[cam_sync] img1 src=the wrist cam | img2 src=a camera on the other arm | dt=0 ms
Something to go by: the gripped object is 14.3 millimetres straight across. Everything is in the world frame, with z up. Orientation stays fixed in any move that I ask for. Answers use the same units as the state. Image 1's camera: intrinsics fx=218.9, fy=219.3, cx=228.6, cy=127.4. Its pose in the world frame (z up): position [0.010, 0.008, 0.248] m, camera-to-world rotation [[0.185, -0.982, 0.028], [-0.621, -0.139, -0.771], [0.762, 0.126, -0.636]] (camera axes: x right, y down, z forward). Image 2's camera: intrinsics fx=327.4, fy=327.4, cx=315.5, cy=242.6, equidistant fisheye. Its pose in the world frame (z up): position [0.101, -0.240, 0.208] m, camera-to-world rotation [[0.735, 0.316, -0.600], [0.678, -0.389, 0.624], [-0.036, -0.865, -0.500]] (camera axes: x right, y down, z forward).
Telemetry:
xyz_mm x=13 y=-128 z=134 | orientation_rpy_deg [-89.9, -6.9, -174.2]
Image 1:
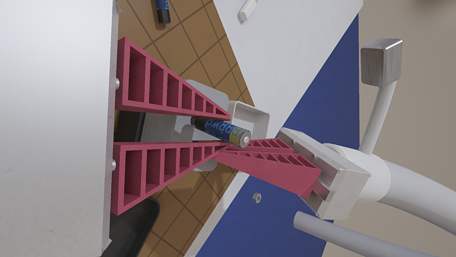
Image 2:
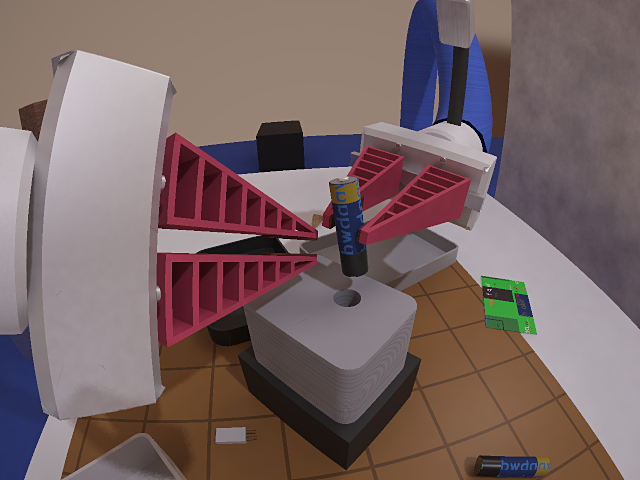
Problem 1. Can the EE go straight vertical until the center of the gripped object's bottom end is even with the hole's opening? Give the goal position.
x=13 y=-128 z=120

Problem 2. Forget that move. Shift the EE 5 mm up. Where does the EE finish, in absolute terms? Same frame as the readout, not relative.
x=13 y=-128 z=139
